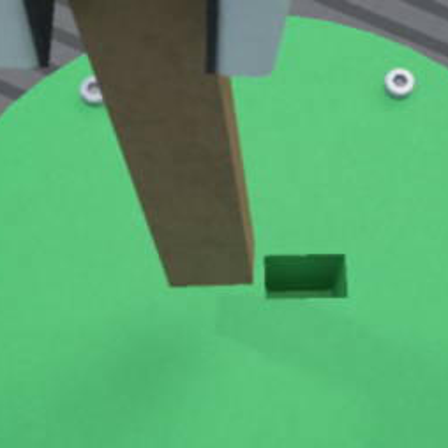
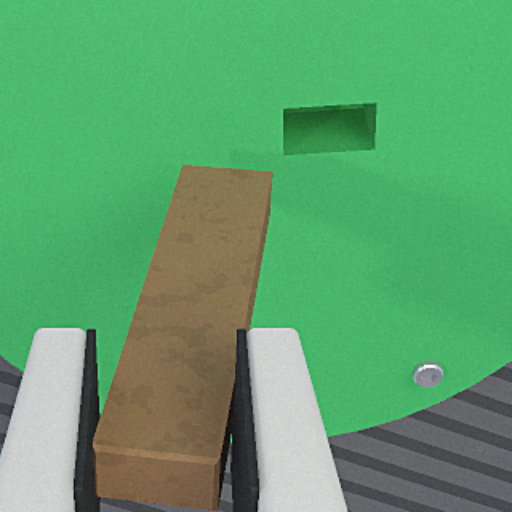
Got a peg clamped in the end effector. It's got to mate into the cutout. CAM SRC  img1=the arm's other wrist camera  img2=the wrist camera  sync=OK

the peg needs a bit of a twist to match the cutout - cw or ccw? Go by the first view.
ccw
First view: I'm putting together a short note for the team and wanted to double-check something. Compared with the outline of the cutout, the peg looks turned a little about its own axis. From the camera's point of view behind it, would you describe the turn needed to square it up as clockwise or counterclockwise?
Counterclockwise
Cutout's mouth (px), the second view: (329, 129)
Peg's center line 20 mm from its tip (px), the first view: (188, 170)
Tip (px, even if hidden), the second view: (226, 188)
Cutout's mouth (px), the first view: (305, 276)
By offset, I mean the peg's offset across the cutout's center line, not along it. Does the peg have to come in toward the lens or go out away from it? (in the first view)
out
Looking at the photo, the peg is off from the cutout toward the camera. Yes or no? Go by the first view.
Yes
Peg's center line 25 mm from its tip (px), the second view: (200, 296)
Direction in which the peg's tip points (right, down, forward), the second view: [0.16, -0.56, 0.82]
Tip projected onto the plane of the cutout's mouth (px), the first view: (211, 296)
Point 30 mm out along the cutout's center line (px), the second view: (359, 261)
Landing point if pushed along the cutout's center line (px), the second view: (224, 154)
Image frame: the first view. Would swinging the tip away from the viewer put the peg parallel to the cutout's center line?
Yes
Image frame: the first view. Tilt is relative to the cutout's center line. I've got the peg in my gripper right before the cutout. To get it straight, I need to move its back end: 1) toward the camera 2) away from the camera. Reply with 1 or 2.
1
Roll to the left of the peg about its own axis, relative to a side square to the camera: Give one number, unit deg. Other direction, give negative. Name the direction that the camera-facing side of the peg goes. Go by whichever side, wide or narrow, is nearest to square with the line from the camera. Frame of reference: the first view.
15
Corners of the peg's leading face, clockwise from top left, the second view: (186, 166), (269, 172), (267, 210), (185, 203)
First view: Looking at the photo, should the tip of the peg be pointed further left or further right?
It should be pointed further left.
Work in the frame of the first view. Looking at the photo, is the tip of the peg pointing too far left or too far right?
It's pointing too far right.
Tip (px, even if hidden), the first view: (212, 267)
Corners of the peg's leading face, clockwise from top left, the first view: (175, 251), (252, 247), (250, 283), (173, 286)
